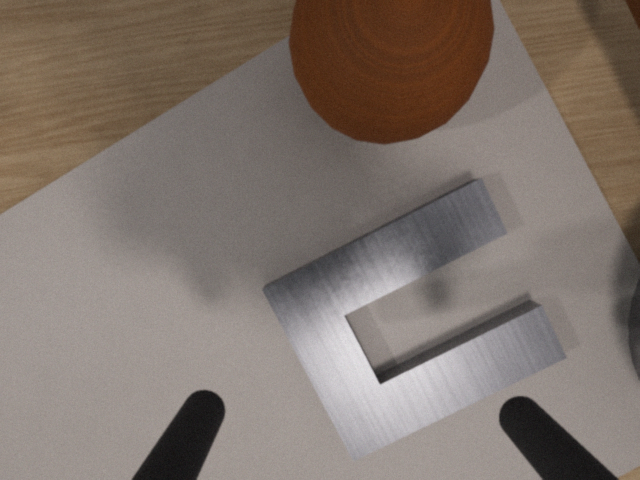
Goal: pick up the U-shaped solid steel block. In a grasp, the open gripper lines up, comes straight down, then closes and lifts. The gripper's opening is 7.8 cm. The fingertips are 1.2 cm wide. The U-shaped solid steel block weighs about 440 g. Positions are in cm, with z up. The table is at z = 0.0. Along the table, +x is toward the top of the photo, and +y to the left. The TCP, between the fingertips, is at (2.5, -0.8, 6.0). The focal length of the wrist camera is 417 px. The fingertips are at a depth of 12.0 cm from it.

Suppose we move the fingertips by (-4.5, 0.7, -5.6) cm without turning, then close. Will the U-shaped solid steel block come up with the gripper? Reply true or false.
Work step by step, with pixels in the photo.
Open fingertips: (241, 445) and (422, 448)
Their height above the table: 0.4 cm
Way in: clear.
The fingers overlap it by 0.6 cm from their tips.
They meet a corner or a slope.
That's too steep for friction to hold.
Answer: false

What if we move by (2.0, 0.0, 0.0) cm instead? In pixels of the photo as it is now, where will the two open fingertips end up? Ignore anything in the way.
(224, 342) and (499, 347)

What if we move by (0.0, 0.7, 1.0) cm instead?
(192, 427) and (487, 433)
